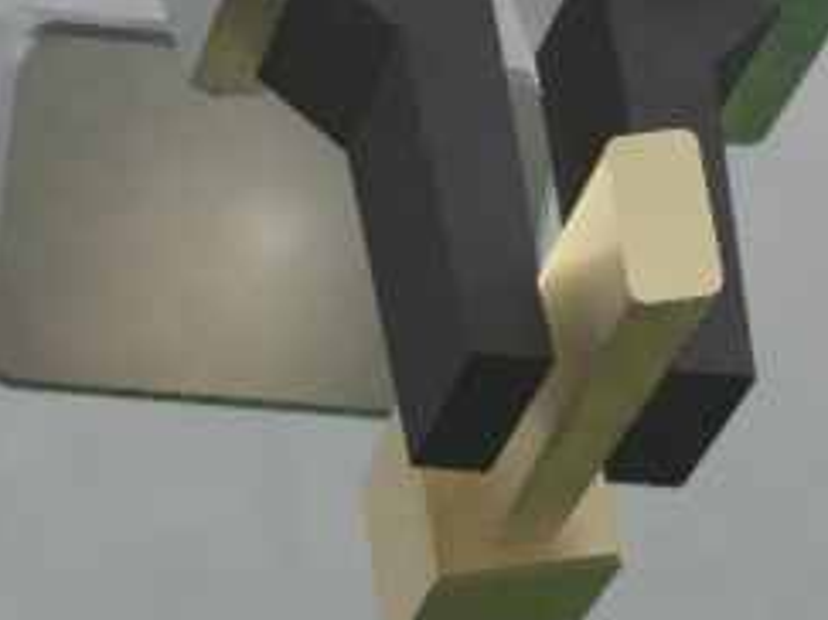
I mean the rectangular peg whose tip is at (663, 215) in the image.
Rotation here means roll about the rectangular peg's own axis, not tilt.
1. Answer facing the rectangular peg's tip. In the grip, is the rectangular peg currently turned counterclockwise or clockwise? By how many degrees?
Counterclockwise, 9°
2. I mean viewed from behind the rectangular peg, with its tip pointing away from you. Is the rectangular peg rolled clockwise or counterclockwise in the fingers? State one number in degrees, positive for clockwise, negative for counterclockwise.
+9
